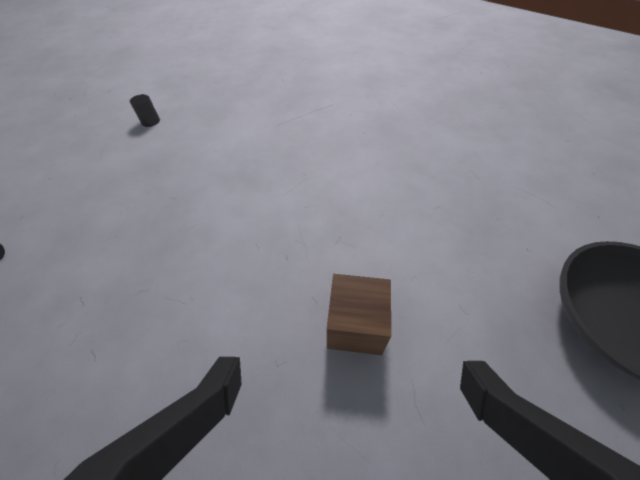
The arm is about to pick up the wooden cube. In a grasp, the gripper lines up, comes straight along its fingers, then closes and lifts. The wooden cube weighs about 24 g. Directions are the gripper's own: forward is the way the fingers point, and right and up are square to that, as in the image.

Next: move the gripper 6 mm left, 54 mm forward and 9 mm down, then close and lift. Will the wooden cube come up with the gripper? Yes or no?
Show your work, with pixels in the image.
Open fingertips: (256, 325) and (412, 327)
Their height above the table: 12 mm
Way in: clear.
The fingers overlap it by 23 mm from their tips.
Width at the pads: 35 mm
Once gripped, the pads press on it head-on.
Weight: about 24 g
Center of mass: (357, 315)
The pads can hold that.
Answer: Yes

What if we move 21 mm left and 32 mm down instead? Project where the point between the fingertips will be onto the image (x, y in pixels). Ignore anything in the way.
(302, 432)

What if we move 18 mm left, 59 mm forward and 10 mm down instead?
(313, 324)
